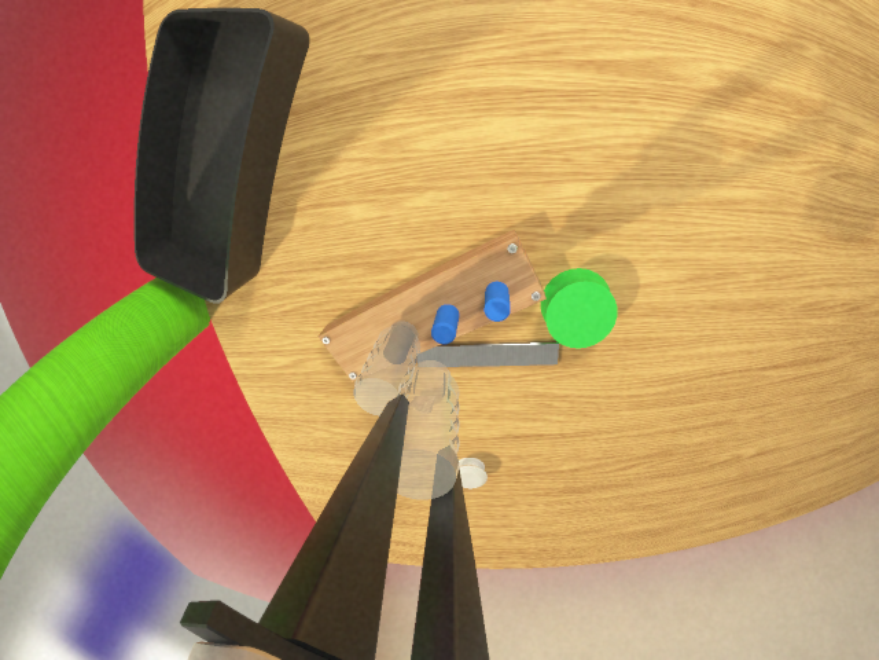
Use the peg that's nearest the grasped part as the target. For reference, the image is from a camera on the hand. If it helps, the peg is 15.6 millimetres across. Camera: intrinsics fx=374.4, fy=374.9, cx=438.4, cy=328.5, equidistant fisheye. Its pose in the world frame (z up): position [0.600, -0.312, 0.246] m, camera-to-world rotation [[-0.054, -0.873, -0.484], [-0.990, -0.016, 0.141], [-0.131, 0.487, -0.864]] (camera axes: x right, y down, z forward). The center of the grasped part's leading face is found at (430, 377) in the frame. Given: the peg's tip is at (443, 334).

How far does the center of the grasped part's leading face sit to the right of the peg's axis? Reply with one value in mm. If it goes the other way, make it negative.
-1.0
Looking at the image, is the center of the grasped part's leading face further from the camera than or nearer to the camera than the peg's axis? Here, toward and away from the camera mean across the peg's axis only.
Further
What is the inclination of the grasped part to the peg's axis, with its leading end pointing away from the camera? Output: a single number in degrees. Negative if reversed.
6.5
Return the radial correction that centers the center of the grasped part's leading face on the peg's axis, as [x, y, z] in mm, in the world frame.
[3.1, -1.9, 0.0]
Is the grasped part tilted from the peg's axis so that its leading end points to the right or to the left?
Left
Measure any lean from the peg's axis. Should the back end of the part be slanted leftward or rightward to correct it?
It should be slanted leftward.
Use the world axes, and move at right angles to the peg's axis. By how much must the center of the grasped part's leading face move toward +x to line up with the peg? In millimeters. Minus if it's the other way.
3.1
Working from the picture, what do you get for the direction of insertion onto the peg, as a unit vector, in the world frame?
[0.00, 0.00, -1.00]
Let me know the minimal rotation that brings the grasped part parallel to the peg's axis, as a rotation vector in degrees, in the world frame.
[-5, -5, 0]
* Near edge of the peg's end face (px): (445, 326)
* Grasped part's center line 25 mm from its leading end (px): (427, 404)
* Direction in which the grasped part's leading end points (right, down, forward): [0.05, -0.40, 0.91]
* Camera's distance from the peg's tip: 22.9 cm
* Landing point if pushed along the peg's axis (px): (440, 339)
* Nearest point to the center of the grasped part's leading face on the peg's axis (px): (433, 372)
